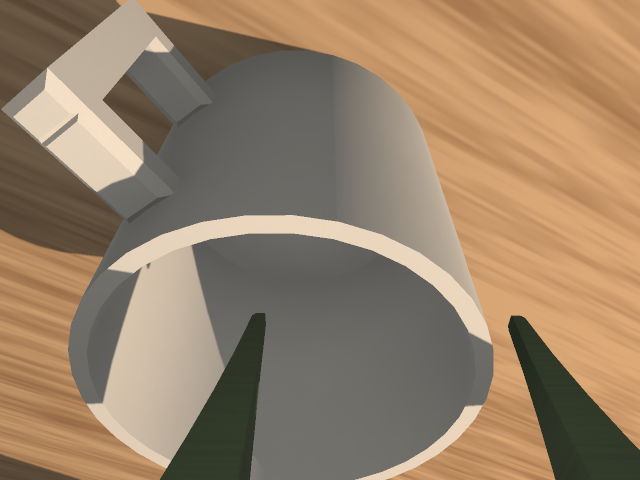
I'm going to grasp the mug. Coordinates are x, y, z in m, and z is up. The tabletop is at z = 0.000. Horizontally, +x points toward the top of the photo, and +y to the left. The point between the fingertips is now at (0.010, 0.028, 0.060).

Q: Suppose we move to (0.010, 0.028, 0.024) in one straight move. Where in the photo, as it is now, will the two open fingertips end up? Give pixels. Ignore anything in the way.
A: (276, 227) and (474, 229)

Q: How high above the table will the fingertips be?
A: 0.024 m

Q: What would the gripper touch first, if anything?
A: Nothing
